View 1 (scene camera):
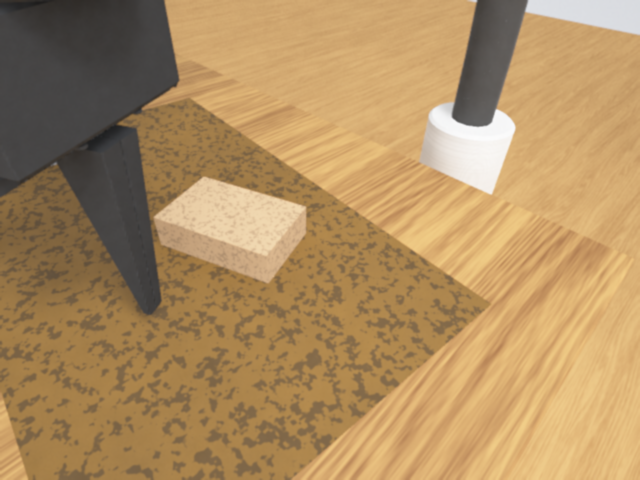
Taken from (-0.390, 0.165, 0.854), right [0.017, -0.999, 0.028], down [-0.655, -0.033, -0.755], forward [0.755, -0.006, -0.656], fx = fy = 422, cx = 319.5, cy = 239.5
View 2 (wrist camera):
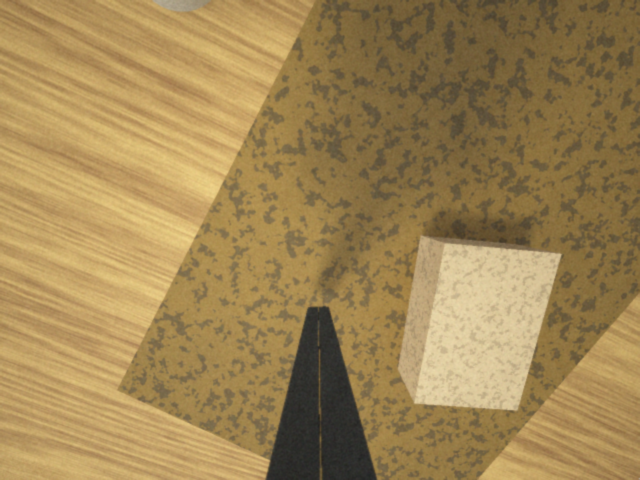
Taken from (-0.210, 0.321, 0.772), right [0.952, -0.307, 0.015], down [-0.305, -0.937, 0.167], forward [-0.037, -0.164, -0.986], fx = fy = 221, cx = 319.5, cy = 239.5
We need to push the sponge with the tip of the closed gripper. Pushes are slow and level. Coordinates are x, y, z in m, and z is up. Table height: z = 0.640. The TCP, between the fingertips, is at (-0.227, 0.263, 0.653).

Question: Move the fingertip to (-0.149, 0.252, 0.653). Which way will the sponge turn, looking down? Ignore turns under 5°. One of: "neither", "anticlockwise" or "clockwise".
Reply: clockwise

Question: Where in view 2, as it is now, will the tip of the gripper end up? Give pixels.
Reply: (454, 286)

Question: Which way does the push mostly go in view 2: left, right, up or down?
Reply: right

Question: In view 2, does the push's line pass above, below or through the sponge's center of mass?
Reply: Above it
